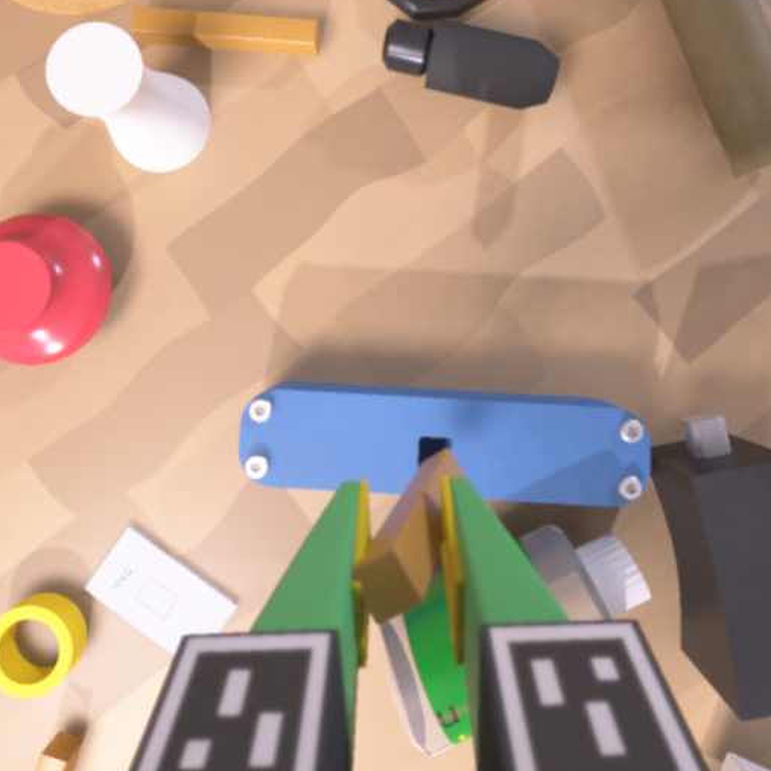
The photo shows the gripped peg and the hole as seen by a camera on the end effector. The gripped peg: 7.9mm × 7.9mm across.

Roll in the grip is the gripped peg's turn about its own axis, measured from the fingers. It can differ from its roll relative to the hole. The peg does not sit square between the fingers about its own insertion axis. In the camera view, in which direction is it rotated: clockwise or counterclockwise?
Counterclockwise

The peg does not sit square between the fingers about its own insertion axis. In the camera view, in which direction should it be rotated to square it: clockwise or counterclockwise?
Clockwise

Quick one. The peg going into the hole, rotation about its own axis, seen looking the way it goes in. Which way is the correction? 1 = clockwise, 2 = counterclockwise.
1

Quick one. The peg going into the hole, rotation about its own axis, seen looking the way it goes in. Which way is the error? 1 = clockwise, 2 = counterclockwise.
2

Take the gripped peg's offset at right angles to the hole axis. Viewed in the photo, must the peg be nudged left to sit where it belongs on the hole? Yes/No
Yes

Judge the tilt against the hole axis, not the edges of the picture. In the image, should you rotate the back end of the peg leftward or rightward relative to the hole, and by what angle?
Rightward, 13°

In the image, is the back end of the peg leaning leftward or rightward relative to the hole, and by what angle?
Leftward, 13°

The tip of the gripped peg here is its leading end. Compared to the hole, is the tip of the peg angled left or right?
Right.

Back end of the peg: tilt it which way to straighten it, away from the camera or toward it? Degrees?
Away from the camera, 4°
